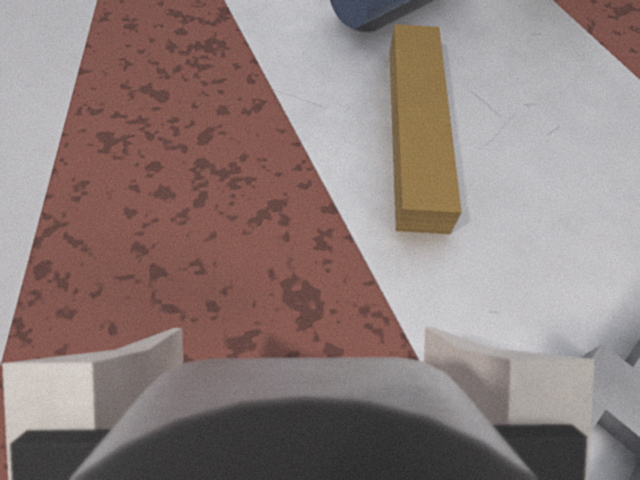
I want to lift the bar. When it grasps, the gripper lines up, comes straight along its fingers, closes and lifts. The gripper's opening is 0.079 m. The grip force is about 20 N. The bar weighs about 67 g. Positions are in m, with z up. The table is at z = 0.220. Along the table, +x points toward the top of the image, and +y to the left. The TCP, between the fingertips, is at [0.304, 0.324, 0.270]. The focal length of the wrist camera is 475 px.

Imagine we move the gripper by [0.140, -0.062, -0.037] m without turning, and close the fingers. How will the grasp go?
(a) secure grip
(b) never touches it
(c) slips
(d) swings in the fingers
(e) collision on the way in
a
